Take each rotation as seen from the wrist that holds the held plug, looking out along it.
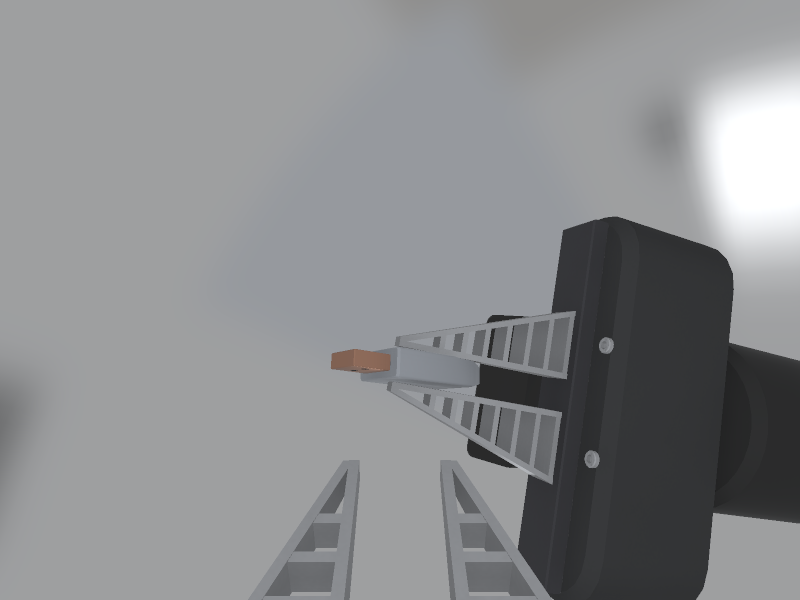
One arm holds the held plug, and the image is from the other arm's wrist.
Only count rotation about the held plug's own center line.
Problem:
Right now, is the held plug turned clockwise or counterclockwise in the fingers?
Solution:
Clockwise
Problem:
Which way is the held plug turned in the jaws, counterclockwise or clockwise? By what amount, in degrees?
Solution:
10° clockwise
